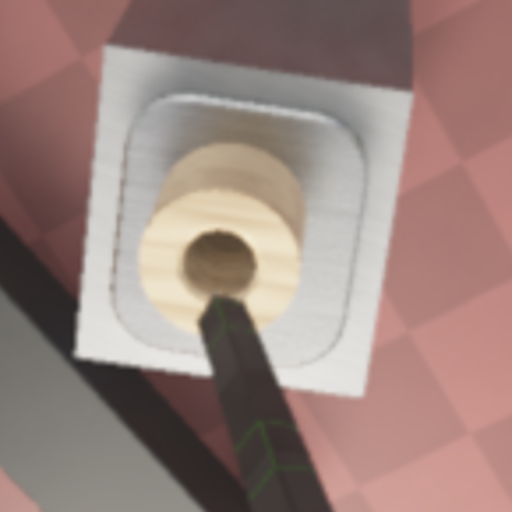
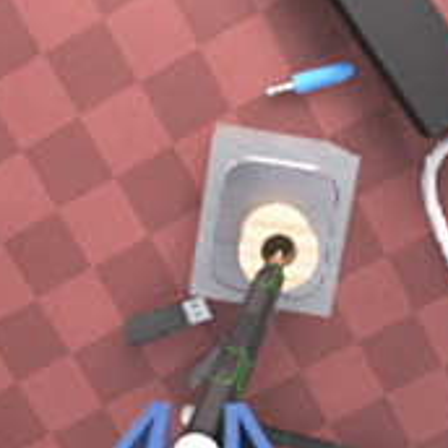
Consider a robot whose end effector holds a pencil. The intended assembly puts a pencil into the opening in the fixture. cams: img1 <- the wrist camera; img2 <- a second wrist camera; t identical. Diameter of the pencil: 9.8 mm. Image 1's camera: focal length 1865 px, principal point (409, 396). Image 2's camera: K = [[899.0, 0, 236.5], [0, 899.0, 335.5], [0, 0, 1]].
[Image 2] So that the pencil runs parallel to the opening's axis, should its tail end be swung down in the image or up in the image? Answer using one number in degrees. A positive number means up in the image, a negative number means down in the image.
9
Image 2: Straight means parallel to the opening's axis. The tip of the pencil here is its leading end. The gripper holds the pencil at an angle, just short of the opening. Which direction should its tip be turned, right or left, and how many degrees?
Left, 10 degrees
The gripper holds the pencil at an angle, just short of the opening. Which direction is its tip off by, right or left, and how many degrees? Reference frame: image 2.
Right, 10 degrees
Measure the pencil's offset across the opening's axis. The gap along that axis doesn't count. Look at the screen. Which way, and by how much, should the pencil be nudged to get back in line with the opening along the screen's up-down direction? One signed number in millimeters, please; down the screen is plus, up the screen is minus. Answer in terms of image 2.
+1.5 mm
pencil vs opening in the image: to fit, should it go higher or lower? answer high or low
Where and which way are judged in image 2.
low
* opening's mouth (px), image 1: (219, 265)
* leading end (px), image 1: (215, 292)
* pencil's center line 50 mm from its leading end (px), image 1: (243, 371)
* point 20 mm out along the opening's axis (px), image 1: (208, 310)
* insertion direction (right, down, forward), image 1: [0.00, -0.43, 0.90]
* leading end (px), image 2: (279, 253)
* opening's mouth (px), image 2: (278, 253)
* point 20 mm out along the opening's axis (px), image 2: (281, 263)
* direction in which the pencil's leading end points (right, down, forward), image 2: [0.17, -0.40, 0.90]
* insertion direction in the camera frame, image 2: [0.00, -0.26, 0.96]
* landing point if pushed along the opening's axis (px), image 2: (278, 248)
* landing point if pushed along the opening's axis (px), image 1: (219, 273)
